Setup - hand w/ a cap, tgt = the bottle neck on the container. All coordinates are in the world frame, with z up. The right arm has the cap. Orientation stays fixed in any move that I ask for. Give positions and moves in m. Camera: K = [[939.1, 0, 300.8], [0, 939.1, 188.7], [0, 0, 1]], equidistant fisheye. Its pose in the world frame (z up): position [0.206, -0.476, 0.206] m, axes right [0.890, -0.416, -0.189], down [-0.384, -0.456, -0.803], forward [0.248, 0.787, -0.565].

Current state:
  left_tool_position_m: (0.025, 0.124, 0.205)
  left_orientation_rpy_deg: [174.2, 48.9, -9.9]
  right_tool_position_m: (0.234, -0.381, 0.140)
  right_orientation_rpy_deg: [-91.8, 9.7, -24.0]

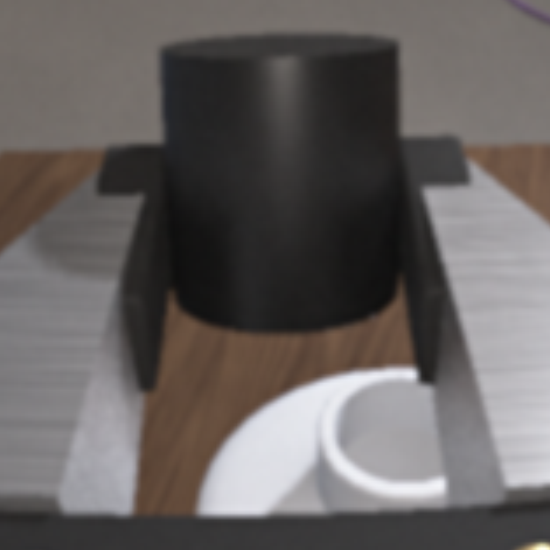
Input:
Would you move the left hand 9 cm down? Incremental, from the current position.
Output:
(0.000, 0.000, -0.090)

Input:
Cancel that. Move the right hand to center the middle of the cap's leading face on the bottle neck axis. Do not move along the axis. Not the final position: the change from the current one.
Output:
(0.011, -0.011, -0.002)
